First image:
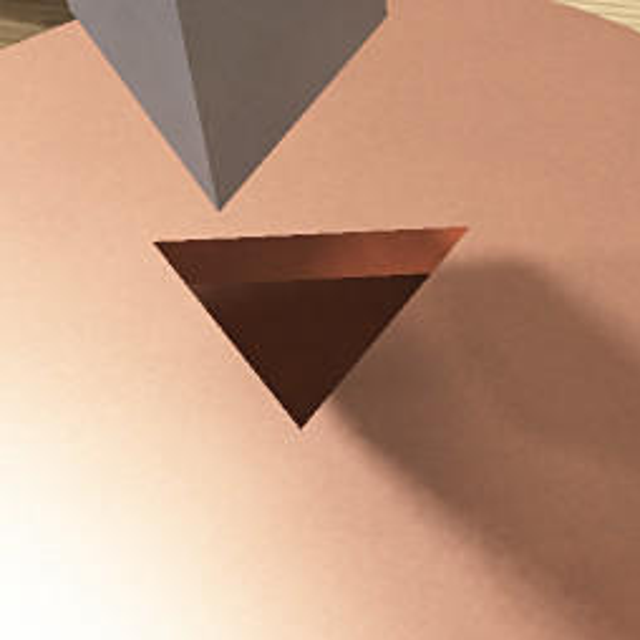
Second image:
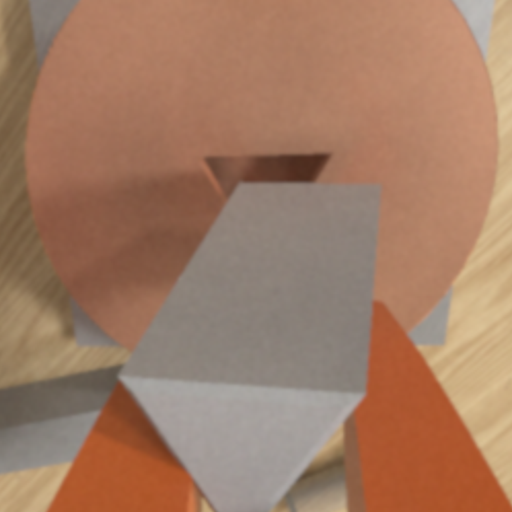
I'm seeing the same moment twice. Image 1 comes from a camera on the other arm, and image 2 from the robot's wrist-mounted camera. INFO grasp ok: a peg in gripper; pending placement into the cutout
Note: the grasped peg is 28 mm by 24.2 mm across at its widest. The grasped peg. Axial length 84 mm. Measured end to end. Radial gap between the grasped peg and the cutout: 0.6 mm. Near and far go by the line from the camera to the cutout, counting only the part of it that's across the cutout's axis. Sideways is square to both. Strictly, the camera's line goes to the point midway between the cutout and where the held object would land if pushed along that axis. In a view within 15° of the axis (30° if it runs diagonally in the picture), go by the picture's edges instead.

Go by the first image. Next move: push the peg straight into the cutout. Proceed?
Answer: No. Swing the peg's back end 3° left and 8° to the far side, pivoting on its leading end. Shift the peg 0.0024 m right and 0.0089 m to the near side. Then guide it straight in.
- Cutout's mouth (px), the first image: [309, 296]
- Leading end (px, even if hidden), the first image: [228, 86]
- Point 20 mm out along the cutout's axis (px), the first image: [269, 133]
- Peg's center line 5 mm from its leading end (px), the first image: [221, 46]
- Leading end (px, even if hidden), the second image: [308, 221]
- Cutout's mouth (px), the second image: [263, 194]
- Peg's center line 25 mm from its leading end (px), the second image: [294, 265]
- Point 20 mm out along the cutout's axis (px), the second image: [263, 221]
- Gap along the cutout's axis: 0.0188 m
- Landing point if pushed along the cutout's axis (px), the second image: [304, 195]
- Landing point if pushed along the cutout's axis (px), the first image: [268, 239]
